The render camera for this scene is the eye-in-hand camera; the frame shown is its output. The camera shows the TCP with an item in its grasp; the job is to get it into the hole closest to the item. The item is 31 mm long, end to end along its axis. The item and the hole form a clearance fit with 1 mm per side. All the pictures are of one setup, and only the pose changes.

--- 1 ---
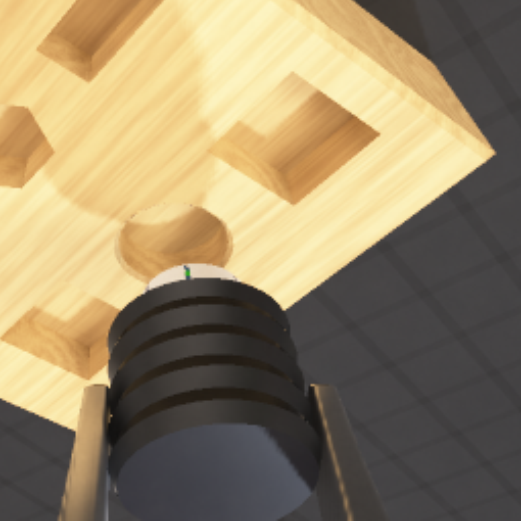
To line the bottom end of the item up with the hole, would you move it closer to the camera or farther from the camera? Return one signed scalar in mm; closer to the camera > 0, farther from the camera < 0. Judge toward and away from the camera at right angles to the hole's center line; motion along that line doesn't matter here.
0.5
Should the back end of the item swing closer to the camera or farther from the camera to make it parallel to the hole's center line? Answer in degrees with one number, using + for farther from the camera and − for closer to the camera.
0
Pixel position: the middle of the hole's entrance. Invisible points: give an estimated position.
(173, 247)
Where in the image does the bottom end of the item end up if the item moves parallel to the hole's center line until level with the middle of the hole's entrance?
(188, 248)

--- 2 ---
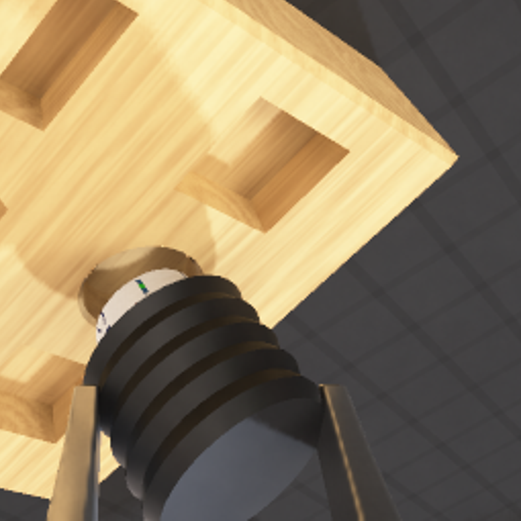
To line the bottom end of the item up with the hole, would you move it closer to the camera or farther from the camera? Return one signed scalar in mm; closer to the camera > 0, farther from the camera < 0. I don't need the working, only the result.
0.9
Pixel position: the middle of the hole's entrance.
(141, 292)
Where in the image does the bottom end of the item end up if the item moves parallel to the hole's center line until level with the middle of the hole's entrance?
(140, 296)

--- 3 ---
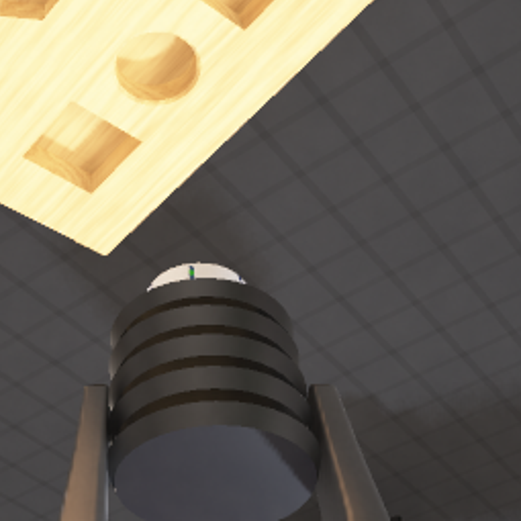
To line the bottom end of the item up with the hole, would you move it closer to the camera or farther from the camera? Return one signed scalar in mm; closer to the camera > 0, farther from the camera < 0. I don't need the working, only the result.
6.1
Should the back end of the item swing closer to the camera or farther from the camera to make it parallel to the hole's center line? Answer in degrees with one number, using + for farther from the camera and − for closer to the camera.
0
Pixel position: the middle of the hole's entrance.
(156, 69)
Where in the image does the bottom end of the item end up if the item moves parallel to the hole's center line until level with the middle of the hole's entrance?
(167, 87)

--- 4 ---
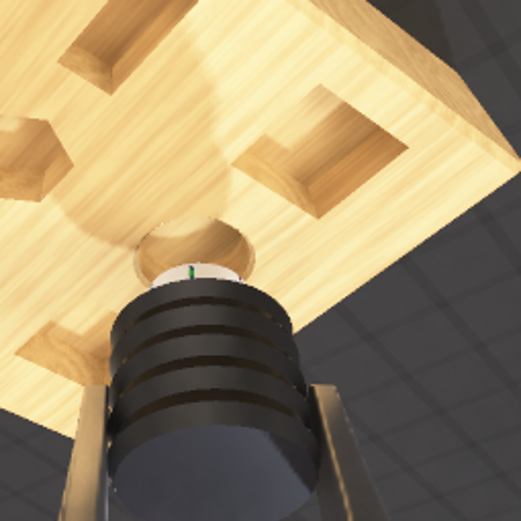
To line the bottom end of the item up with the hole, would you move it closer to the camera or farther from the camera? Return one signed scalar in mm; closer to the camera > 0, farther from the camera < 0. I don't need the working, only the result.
0.0
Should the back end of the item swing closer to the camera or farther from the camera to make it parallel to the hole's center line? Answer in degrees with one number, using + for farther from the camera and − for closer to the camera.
0
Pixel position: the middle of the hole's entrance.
(194, 261)
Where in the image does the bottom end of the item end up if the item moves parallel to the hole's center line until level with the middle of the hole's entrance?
(194, 261)

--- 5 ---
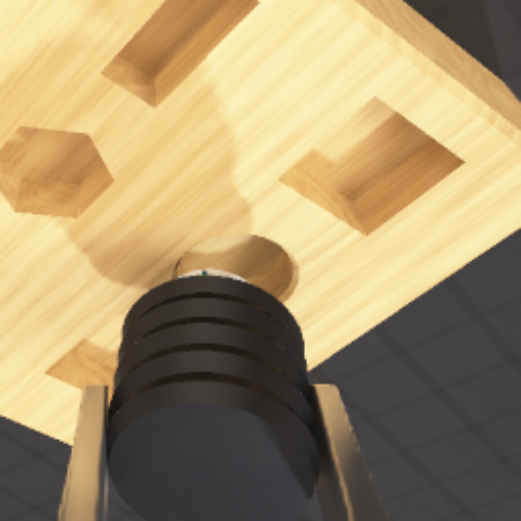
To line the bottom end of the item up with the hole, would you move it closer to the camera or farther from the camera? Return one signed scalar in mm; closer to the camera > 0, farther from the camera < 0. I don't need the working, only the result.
2.9
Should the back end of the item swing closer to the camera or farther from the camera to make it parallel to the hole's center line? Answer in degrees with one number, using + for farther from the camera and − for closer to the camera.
8
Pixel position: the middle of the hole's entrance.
(235, 279)
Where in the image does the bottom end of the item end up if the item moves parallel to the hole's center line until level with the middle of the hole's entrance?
(209, 292)

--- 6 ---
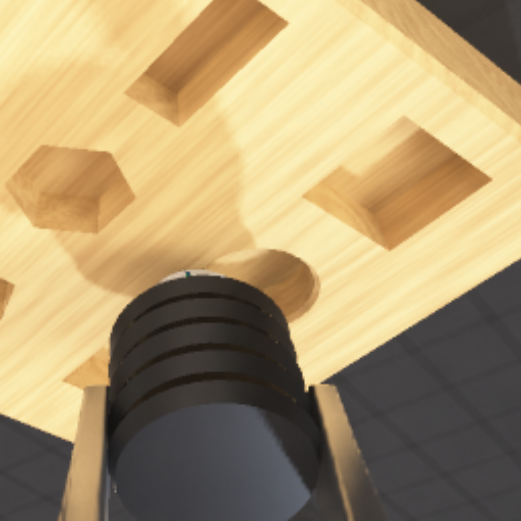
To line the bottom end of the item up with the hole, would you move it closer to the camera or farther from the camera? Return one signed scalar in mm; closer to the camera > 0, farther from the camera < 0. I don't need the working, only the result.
0.8
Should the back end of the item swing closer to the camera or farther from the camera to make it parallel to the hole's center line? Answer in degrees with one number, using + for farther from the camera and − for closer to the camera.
10
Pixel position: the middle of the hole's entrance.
(255, 291)
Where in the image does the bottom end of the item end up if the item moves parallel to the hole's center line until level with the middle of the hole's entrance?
(193, 300)

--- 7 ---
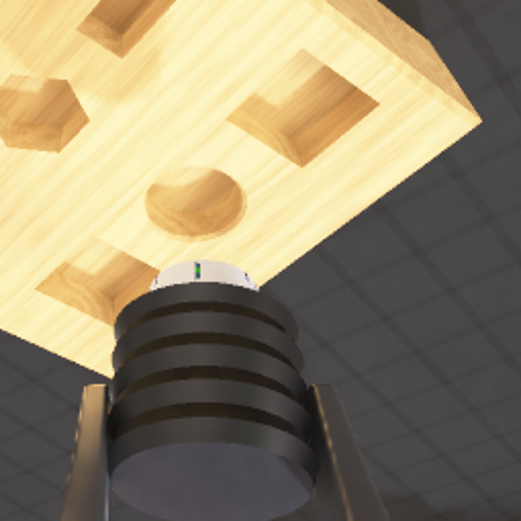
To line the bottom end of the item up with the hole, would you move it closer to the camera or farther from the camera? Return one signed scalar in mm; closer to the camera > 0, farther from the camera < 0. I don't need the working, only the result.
-7.3
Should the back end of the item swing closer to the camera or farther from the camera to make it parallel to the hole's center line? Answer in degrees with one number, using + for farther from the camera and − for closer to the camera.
-4
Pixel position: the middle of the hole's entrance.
(193, 205)
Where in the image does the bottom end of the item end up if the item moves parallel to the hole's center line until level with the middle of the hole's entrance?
(192, 181)

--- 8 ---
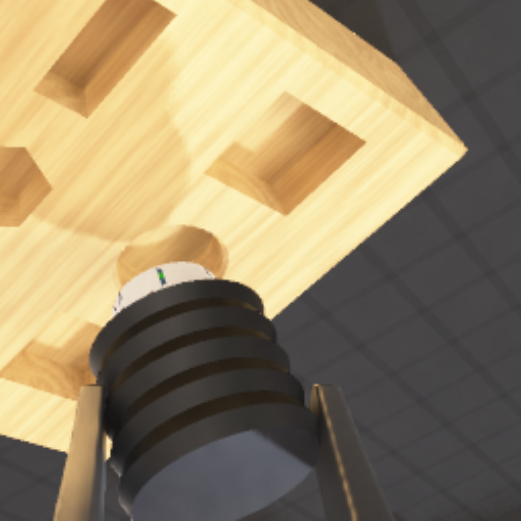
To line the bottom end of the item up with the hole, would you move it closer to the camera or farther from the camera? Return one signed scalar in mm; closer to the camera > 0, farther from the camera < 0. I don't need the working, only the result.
-6.6
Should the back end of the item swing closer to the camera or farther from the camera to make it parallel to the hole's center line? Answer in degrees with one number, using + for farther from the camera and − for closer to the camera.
-4
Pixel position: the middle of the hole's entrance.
(170, 267)
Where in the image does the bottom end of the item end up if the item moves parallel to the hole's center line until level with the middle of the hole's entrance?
(154, 247)
